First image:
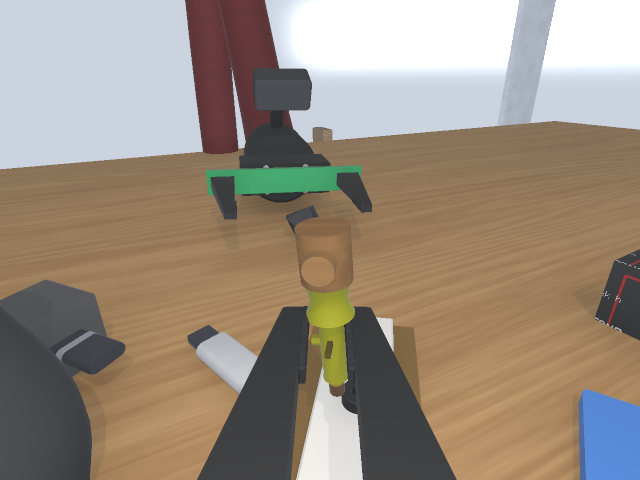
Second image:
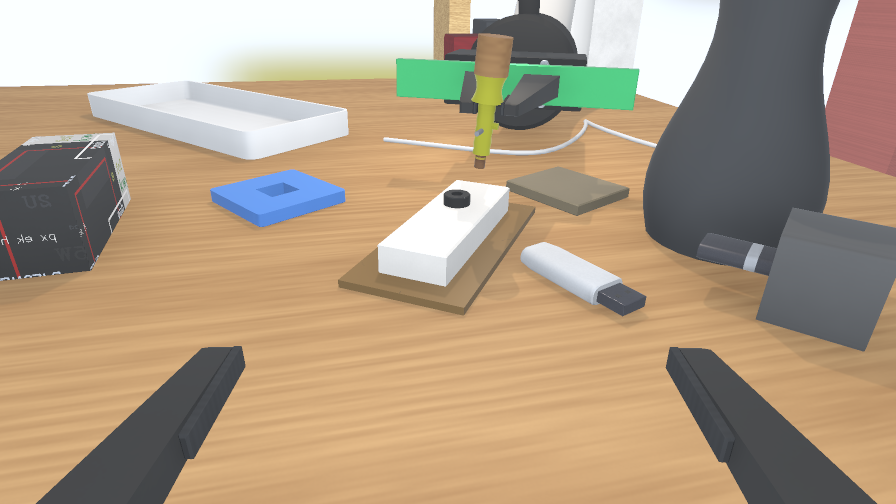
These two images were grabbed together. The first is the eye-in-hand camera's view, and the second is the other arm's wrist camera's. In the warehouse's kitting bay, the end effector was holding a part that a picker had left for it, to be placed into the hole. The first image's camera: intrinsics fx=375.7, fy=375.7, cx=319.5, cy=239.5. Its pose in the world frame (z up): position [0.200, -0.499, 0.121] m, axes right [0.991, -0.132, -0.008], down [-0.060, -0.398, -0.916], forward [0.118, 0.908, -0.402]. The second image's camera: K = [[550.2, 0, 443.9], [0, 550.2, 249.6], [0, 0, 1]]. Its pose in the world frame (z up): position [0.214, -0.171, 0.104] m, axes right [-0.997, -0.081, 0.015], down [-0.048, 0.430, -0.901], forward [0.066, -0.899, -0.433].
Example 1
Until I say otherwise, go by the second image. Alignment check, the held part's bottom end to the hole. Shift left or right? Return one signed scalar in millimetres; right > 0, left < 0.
-9.6
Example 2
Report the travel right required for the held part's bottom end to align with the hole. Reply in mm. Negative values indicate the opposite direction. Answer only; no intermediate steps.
-9.6
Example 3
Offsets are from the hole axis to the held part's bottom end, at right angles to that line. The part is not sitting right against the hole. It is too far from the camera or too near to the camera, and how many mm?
Too far from the camera, by 8.5 mm.
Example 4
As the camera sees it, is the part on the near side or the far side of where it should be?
the far side
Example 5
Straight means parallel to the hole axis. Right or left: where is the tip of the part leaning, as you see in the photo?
left
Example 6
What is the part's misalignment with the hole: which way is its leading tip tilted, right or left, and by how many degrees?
Left, 4 degrees
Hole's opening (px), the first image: (359, 390)
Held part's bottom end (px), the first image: (337, 391)
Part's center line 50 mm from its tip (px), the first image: (324, 246)
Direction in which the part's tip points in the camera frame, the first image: [0.09, 0.91, 0.40]
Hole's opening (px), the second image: (457, 193)
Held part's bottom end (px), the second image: (479, 167)
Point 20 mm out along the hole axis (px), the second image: (458, 149)
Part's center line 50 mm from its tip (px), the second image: (494, 50)
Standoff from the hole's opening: 9.8 mm
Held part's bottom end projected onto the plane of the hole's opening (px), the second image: (478, 188)
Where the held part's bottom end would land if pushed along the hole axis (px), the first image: (337, 413)
